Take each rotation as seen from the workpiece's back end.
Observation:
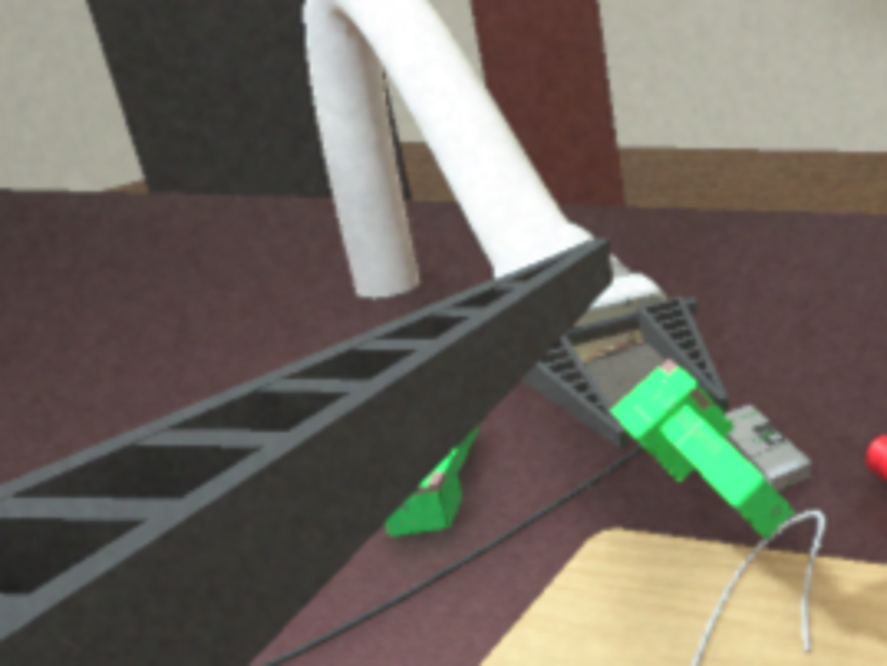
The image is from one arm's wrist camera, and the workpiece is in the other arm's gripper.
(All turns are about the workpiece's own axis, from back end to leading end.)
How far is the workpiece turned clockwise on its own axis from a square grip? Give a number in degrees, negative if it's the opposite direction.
29
